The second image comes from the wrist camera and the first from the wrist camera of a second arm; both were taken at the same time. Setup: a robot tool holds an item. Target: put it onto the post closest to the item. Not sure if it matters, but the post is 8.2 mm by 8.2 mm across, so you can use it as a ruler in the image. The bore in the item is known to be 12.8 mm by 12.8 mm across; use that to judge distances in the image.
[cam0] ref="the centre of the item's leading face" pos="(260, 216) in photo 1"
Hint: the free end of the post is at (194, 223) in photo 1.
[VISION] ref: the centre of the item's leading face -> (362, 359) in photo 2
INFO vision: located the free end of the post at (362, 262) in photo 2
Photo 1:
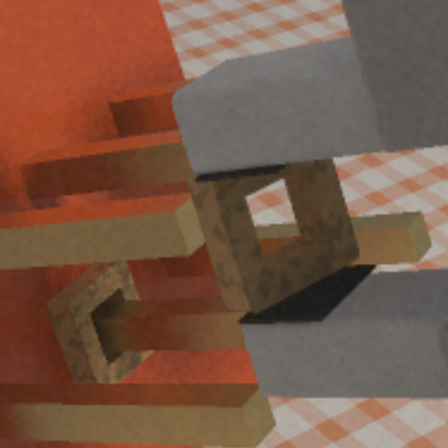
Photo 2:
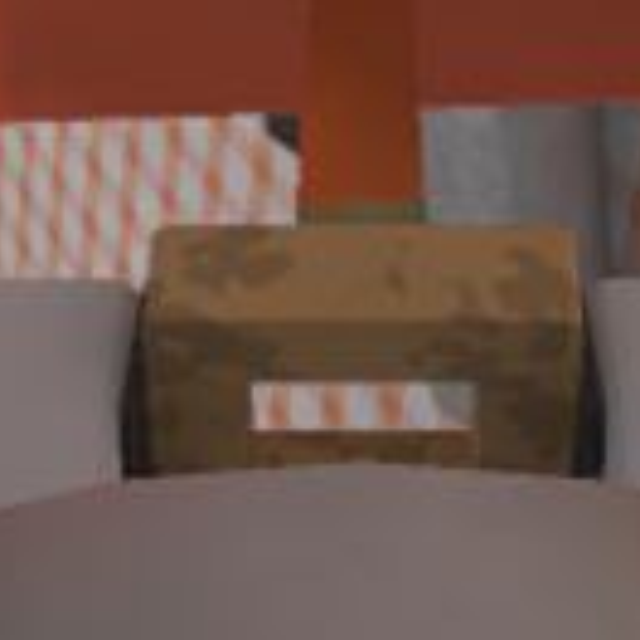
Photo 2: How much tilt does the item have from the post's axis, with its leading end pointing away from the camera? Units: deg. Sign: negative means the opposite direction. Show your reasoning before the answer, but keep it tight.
Leading end at (362, 359)
10 mm back along its center line: (362, 509)
If it were straight, that would be at (362, 455)
The difference has a component of 61.6 px further from the camera
At about 16.57 px/mm, that's 61.6 / 16.57 = 3.7 mm
Its rear end leans asin(3.7 / 10) = 22° that way, so its leading end points nearer to the camera
Answer: -22
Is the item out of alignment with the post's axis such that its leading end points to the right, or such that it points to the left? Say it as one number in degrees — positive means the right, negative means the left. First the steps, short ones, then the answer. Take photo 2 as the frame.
Leading end at (362, 359)
10 mm back along its center line: (362, 509)
If it were straight, that would be at (362, 455)
The difference has a component of 0.3 px to the right
At about 18.65 px/mm, that's 0.3 / 18.65 = 0.0 mm
Its rear end leans asin(0.0 / 10) = 0° that way
Answer: 0
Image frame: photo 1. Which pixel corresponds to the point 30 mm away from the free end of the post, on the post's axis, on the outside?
(363, 207)
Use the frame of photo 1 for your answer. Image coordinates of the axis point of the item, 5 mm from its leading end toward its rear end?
(281, 218)
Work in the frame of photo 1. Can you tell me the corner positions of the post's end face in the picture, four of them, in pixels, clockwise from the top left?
(174, 211), (198, 191), (213, 235), (189, 255)
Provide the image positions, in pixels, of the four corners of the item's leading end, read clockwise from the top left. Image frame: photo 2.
(149, 221), (575, 221), (552, 482), (172, 482)
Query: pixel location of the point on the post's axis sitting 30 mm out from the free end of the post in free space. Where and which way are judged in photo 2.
(362, 547)
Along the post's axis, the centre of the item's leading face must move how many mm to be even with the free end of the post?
12.3 mm
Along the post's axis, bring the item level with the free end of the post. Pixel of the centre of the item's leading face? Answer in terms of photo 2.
(362, 258)
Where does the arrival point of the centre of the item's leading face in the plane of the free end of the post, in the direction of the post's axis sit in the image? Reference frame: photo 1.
(195, 222)
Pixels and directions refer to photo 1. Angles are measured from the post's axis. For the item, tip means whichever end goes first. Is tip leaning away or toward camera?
away
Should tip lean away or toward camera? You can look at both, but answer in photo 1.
toward
